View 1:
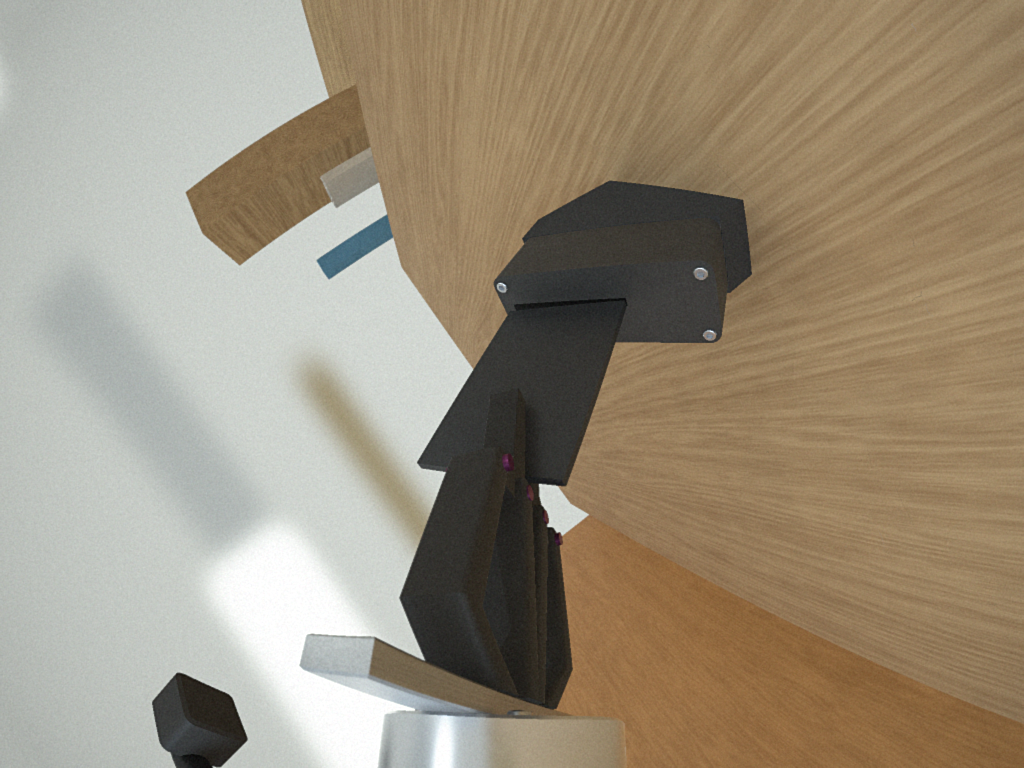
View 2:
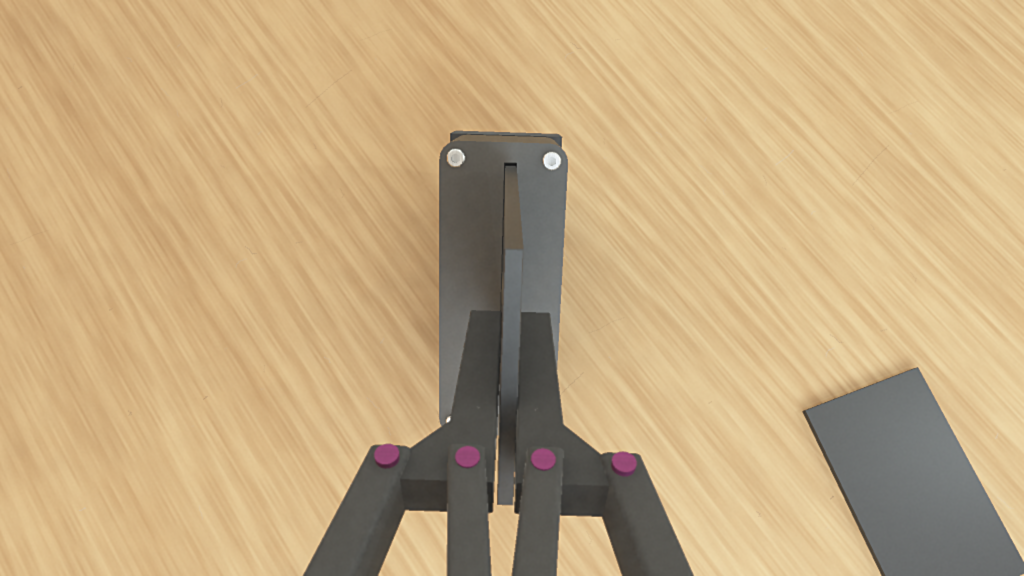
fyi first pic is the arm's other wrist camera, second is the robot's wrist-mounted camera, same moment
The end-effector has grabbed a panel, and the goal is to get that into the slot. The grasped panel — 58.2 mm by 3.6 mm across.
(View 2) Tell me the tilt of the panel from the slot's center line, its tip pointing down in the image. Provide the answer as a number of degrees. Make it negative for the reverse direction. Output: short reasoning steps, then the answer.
Tip at (508, 253)
50 mm back along its center line: (508, 308)
If it were straight, that would be at (505, 295)
The difference has a component of 13.1 px down in the image
At about 3.64 px/mm, that's 13.1 / 3.64 = 3.6 mm
Its rear end leans asin(3.6 / 50) = 4° that way, so its tip points up in the image
Final answer: -4
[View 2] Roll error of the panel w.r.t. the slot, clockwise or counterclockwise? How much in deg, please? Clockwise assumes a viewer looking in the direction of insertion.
0°
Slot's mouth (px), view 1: (567, 304)
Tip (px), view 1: (565, 308)
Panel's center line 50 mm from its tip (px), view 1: (528, 384)
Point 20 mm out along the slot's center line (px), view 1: (551, 331)
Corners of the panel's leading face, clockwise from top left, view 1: (509, 311), (624, 300), (626, 306), (512, 316)
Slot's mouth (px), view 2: (508, 250)
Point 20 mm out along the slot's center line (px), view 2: (507, 264)
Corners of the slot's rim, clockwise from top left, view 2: (504, 162), (517, 162), (511, 332), (499, 331)
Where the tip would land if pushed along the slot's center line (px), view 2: (508, 251)
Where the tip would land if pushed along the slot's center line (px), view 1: (567, 304)
